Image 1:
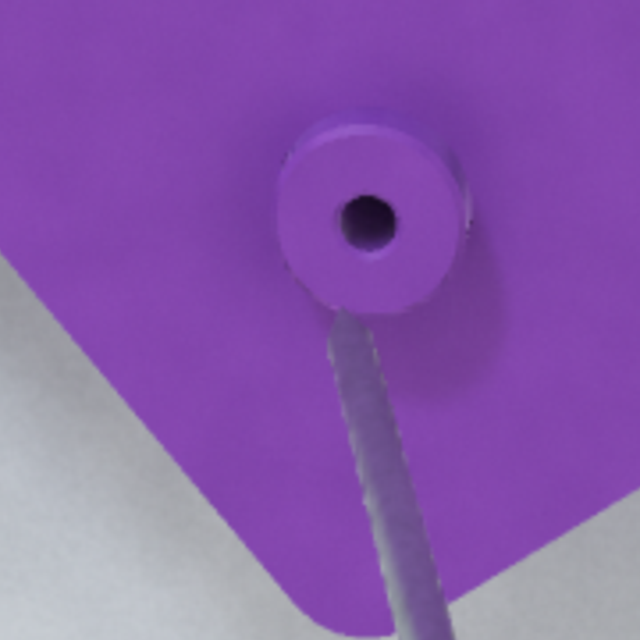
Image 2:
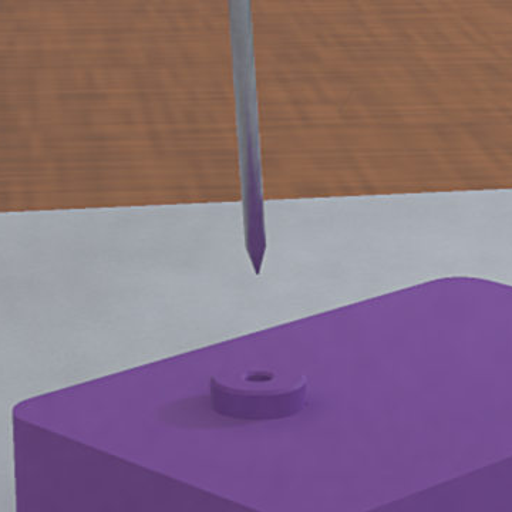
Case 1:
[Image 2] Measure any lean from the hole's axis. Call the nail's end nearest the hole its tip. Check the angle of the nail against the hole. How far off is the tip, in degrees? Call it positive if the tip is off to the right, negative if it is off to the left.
+3°

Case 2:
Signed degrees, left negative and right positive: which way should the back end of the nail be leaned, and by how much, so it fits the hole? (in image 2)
+3°

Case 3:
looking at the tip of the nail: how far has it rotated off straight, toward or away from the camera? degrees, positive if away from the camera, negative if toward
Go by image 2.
+14°

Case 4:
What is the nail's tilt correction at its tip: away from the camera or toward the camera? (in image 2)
The tip needs 14° toward the camera.
